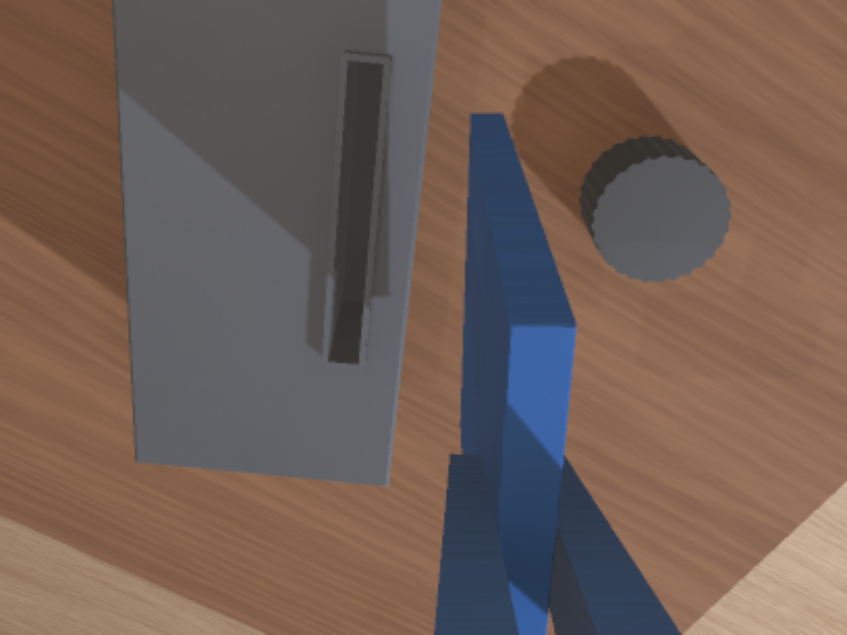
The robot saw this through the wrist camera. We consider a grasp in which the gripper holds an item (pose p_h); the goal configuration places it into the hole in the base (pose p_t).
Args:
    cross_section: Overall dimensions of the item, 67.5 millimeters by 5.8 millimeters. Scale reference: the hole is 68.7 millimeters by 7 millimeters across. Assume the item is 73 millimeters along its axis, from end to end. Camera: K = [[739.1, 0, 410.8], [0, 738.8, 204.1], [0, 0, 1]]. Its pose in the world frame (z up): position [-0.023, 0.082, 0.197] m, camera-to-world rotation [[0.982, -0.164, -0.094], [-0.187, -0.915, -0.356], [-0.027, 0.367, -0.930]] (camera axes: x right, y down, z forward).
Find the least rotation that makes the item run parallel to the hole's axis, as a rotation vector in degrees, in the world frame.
[0, 0, 0]
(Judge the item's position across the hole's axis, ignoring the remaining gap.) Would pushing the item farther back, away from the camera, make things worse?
Yes
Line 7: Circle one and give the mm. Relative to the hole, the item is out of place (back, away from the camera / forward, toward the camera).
Back, away from the camera, 5 mm
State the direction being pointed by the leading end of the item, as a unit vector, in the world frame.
[0.00, 0.00, -1.00]
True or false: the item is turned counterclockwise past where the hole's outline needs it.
True
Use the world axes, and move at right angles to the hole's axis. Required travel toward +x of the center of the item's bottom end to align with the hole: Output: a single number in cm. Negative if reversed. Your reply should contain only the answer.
-2.4
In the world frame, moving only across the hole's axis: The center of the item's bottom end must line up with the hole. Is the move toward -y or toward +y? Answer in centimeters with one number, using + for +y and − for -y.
+1.1
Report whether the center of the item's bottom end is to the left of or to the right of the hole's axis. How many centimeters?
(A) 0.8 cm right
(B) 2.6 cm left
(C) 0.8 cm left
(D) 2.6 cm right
D
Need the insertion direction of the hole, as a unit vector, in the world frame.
[0.00, 0.00, -1.00]
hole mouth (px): [353, 225]
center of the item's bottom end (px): [479, 282]
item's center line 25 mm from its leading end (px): [488, 353]
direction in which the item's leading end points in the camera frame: [0.03, -0.37, 0.93]
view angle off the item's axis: 27.8°
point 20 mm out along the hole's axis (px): [342, 267]
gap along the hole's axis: 1.4 cm
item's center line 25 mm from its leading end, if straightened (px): [488, 353]
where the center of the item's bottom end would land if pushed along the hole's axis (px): [475, 251]
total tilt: 0.0°
